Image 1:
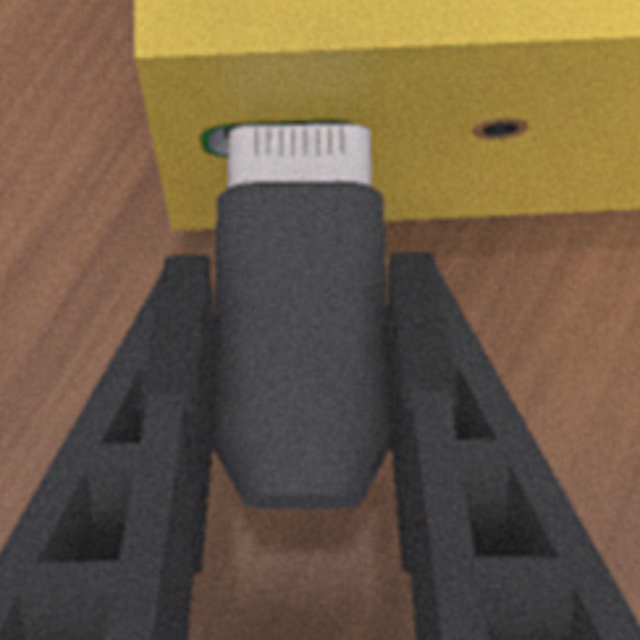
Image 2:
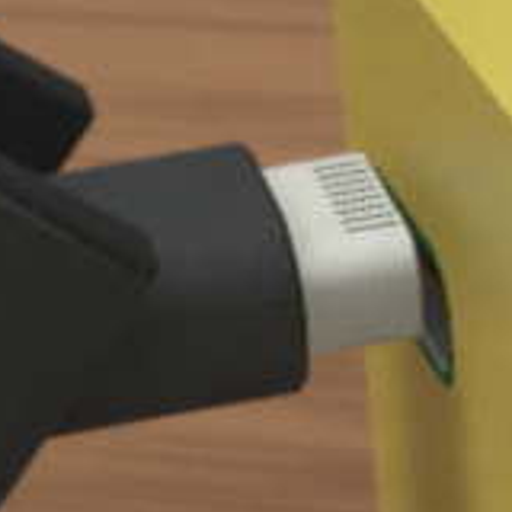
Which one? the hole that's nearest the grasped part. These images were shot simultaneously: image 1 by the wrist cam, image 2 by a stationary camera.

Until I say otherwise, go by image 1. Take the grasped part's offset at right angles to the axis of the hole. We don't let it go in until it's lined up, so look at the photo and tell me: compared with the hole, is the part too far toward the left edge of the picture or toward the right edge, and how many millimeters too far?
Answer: Toward the right edge, 2.5 mm
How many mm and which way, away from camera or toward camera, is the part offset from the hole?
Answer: 4.0 mm toward the camera.
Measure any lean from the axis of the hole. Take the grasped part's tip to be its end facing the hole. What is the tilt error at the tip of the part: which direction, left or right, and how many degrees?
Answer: Right, 2°
